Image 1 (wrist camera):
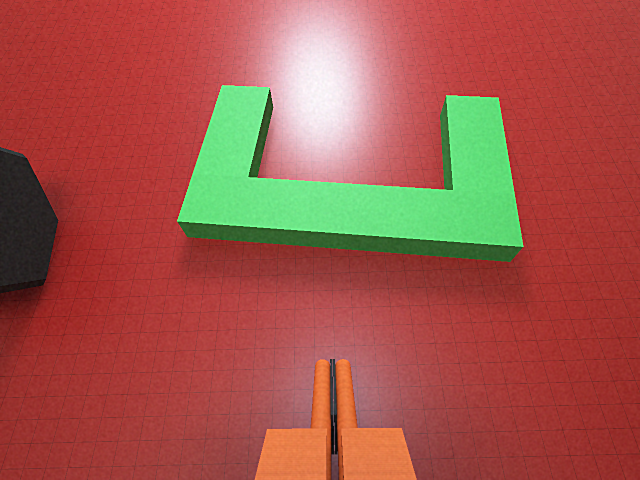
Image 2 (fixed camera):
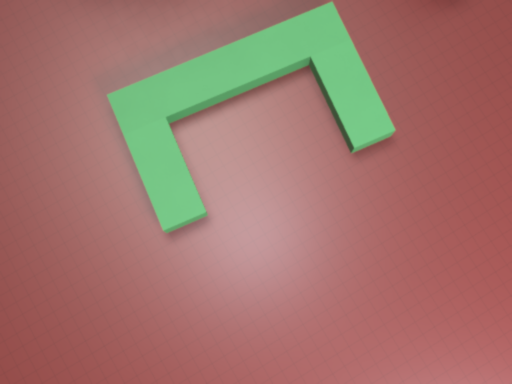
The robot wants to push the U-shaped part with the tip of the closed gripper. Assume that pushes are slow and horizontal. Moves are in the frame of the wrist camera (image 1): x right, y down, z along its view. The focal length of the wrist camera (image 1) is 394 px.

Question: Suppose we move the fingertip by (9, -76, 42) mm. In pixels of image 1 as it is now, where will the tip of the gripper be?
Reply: (348, 196)

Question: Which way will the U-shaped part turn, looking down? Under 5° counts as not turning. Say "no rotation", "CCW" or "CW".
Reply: no rotation
